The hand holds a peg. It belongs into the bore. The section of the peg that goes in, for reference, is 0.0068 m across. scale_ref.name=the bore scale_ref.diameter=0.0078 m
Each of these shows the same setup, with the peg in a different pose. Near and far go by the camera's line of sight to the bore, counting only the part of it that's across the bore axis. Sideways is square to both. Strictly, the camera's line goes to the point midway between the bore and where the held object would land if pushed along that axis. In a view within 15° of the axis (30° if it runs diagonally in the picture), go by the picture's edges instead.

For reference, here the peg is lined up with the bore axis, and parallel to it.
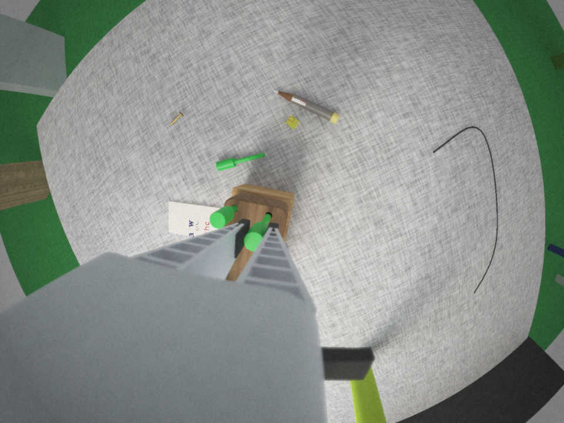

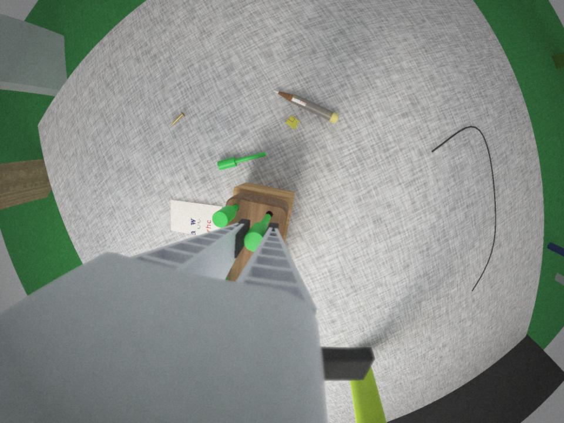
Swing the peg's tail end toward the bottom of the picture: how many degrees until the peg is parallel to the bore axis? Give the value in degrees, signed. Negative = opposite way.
0.8
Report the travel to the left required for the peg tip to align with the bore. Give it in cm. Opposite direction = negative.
0.01
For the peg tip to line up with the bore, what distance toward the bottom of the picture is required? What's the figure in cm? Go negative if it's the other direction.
0.05
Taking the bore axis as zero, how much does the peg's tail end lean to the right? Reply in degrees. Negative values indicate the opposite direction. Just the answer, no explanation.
0.1
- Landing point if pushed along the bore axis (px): (269, 213)

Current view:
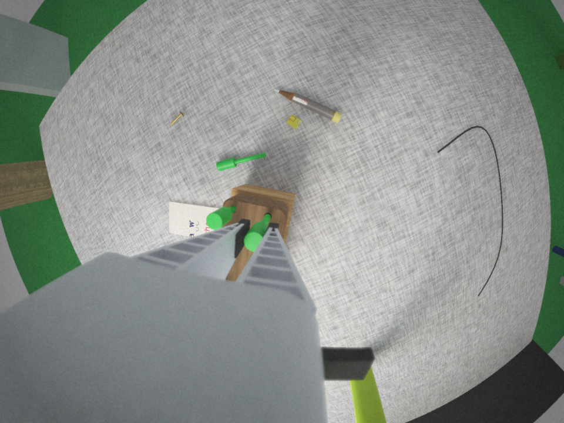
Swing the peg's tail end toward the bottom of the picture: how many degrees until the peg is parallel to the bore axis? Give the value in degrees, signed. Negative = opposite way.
-0.1
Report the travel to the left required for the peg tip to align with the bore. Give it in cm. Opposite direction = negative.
0.02
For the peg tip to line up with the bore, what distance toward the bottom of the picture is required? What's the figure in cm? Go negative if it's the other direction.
0.00
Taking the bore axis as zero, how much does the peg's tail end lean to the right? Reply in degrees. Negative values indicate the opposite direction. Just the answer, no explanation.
1.2
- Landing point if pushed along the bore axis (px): (267, 216)

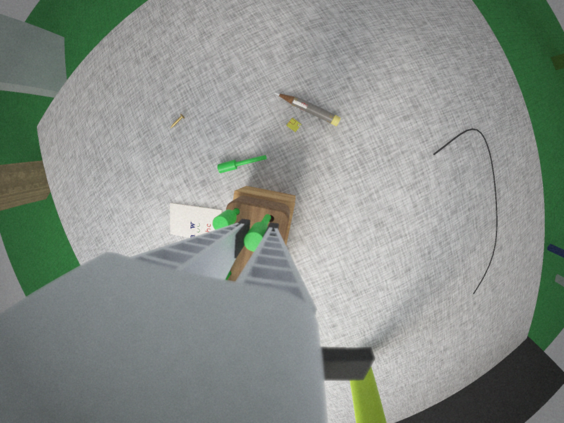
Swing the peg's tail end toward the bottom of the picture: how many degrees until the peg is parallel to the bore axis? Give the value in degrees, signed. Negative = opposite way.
0.1
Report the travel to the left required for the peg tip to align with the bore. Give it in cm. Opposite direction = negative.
-0.18
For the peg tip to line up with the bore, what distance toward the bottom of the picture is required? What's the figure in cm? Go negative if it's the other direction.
0.38
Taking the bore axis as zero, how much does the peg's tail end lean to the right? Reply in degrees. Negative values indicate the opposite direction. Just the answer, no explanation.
-0.1
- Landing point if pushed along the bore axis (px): (268, 215)

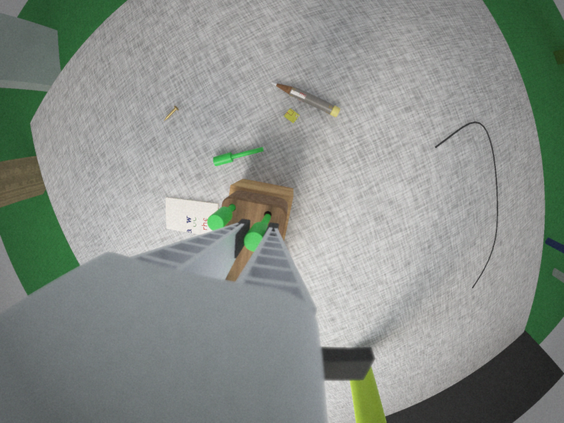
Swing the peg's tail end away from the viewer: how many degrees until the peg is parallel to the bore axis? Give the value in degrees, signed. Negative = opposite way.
2.6
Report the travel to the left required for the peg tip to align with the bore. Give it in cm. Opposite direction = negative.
0.09
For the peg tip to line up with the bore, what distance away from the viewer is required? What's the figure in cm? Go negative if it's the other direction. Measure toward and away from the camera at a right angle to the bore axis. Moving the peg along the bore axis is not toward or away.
-0.18
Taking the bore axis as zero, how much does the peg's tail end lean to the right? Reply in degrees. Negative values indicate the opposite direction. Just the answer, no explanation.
-1.8
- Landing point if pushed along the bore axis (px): (267, 216)

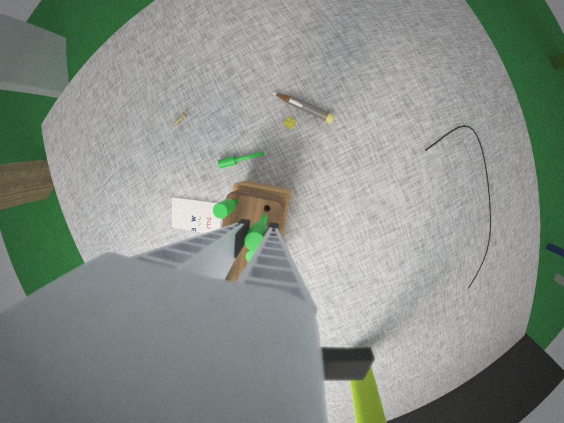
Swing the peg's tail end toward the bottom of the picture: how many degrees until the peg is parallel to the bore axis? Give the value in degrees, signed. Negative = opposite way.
-0.2
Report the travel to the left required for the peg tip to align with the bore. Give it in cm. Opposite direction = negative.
0.15
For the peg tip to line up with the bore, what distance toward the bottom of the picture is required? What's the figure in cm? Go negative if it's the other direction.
-0.37
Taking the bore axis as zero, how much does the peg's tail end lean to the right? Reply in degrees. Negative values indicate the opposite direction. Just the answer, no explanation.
2.6
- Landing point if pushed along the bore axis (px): (268, 211)

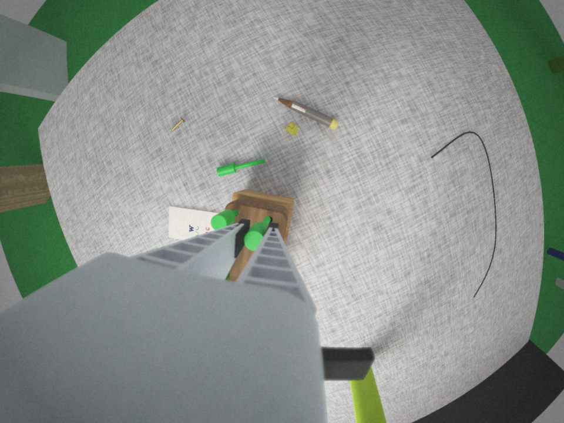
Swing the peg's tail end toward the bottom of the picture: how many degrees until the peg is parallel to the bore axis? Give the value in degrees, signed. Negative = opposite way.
0.0
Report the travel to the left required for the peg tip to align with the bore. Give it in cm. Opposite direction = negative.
-0.05
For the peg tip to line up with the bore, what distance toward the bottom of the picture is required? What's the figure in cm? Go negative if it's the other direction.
0.26
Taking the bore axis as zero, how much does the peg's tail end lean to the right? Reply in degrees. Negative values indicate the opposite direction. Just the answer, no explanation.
0.0
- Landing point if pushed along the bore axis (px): (268, 217)

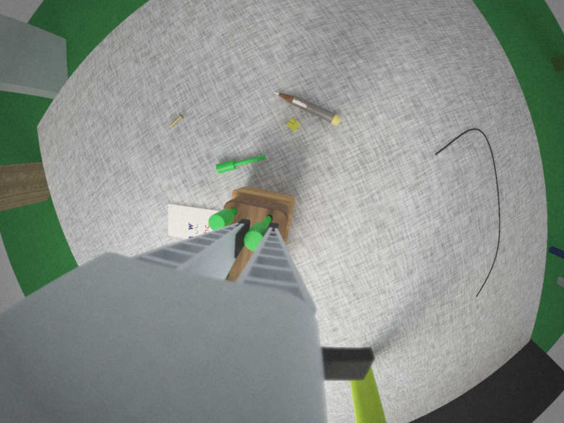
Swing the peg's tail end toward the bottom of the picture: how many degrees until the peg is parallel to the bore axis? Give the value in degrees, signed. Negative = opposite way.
1.0
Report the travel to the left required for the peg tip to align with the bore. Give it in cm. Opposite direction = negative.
-0.05
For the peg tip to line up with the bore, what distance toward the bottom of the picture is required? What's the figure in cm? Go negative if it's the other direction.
0.00
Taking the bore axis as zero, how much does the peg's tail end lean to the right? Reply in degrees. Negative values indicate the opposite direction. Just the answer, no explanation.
-0.2
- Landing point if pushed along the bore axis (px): (268, 218)
